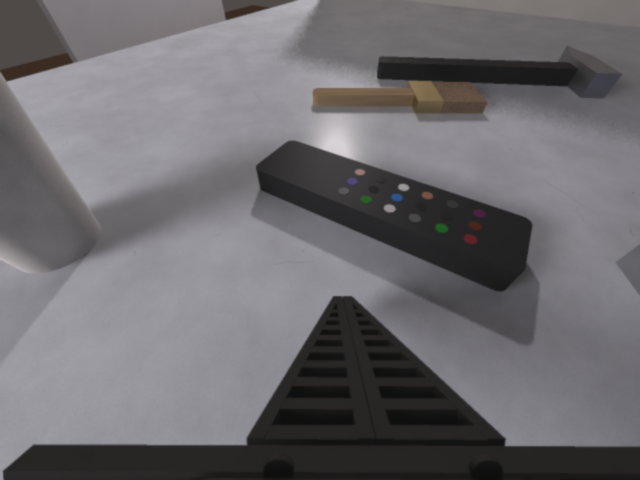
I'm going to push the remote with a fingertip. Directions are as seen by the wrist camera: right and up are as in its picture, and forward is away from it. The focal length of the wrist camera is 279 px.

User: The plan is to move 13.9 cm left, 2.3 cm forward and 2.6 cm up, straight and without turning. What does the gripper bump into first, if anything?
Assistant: Nothing
